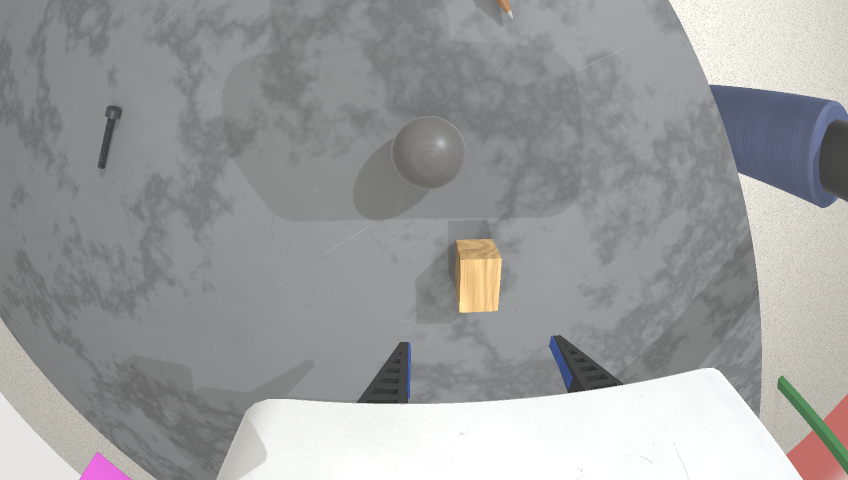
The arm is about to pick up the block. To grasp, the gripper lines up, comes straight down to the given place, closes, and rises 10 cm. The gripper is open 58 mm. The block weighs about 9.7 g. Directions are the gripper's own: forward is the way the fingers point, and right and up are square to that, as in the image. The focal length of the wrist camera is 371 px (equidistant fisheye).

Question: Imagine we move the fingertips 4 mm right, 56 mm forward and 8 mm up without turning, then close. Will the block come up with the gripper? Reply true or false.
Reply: true

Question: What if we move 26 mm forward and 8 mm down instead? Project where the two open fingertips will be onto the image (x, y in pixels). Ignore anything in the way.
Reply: (412, 327) and (531, 322)

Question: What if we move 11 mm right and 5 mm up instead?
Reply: (438, 337) and (575, 329)

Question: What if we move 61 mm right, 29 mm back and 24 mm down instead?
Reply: (564, 429) and (677, 405)

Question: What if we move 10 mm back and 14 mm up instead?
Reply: (409, 335) and (563, 328)

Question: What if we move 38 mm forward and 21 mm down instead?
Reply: (413, 333) and (523, 329)
